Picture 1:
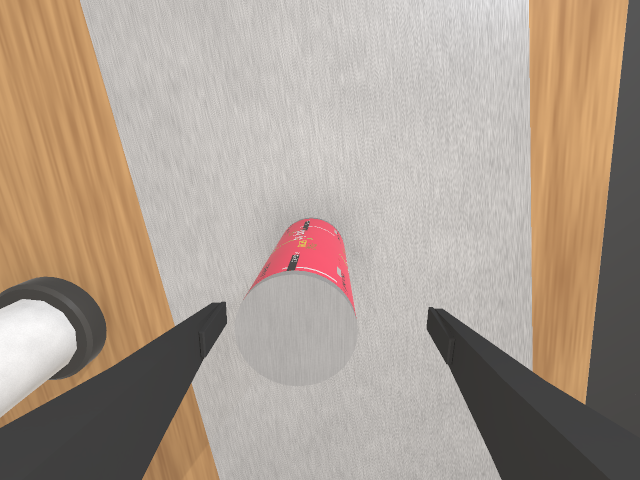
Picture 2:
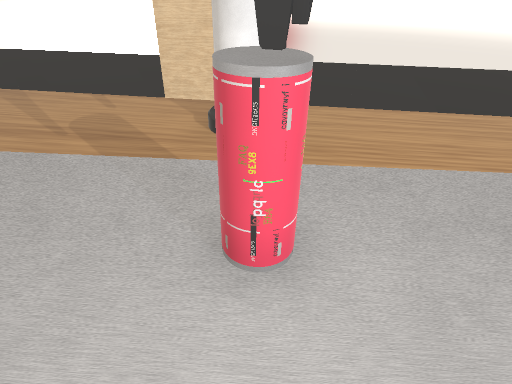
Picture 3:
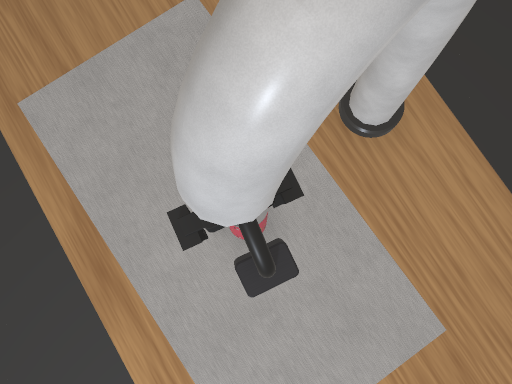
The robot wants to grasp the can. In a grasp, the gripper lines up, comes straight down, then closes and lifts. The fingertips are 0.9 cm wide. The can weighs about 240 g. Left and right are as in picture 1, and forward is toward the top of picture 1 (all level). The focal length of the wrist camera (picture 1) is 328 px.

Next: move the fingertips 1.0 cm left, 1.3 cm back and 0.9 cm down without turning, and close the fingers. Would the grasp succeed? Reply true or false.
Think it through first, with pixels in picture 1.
Open fingertips: [212, 331] and [394, 336]
Their height above the table: 13.7 cm
Way in: clear.
Between the pads: nothing. They close 0.3 cm short of it.
Answer: false
